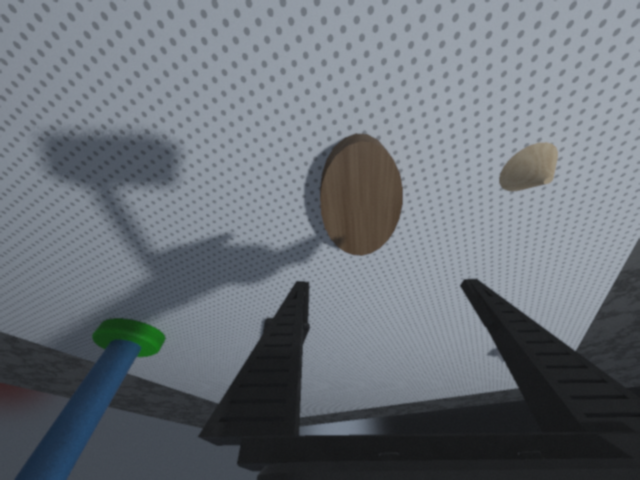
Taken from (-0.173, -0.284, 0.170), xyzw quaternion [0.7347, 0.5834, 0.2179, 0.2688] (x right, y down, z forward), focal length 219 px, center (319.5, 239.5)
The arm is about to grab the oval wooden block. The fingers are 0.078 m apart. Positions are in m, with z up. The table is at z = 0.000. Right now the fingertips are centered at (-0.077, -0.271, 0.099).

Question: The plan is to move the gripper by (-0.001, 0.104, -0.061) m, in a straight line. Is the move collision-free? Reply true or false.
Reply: true
